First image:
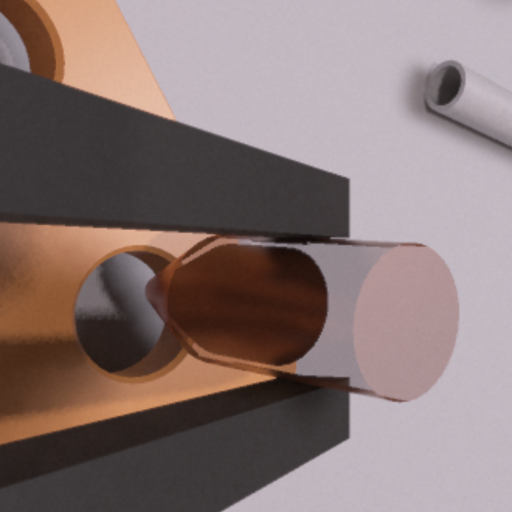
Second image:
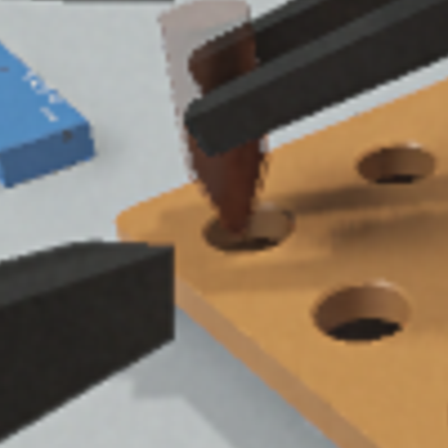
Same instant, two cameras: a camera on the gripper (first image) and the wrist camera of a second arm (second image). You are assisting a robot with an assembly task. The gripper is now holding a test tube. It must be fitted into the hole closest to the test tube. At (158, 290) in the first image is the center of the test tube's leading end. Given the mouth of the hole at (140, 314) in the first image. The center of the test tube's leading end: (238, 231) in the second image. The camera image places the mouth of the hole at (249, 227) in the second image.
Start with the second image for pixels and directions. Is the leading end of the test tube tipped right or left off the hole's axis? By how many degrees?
Right, 1°
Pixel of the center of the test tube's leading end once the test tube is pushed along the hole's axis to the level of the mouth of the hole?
(239, 237)
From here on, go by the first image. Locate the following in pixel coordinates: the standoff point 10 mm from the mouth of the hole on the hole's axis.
(187, 317)
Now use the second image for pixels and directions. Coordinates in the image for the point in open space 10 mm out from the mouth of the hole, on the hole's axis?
(242, 178)
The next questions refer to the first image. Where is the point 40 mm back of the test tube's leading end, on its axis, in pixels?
(402, 321)
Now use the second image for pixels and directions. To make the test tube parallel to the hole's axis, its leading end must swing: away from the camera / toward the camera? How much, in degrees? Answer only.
Away, 3°
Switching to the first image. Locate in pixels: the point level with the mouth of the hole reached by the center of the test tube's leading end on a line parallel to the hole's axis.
(153, 290)
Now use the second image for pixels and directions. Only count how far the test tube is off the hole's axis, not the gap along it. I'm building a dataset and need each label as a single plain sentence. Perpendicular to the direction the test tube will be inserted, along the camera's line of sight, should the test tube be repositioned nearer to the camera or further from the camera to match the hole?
It should be repositioned further from the camera.
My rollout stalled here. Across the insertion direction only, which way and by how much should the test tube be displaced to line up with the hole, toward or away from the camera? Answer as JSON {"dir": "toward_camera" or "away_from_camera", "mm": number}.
{"dir": "away_from_camera", "mm": 2.8}
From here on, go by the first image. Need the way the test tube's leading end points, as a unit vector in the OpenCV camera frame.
[-0.79, -0.05, 0.61]
